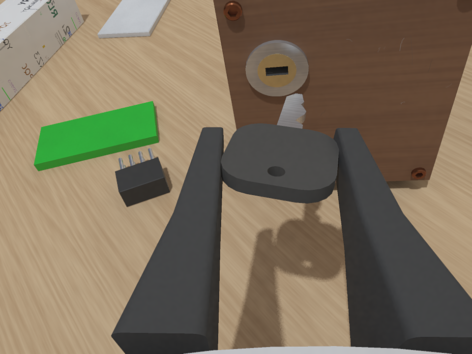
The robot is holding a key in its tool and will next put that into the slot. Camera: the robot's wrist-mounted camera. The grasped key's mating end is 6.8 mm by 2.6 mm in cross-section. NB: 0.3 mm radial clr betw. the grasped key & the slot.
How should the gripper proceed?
Swing the key's tail end 8° to the right and 13° away from the viewer, pivoting on its tip. Twist it 8° anticlockwise, as seen from its tail end. Move the key 7 mm to the left and 1 mm toward the viewer. Then push it straight in.
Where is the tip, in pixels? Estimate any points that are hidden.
[298, 97]
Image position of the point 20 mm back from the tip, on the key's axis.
[289, 128]
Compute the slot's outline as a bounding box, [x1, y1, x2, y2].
[265, 66, 288, 76]
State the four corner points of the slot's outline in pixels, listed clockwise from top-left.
[265, 67], [287, 66], [288, 74], [266, 76]
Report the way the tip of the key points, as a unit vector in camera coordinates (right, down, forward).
[0.24, -0.56, 0.79]
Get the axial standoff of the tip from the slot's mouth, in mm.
13
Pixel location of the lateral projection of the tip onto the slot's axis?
[276, 95]
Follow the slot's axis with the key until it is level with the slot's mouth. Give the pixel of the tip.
[297, 72]
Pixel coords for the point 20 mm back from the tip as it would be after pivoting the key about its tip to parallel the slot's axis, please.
[300, 142]
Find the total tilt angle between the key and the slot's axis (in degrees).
16
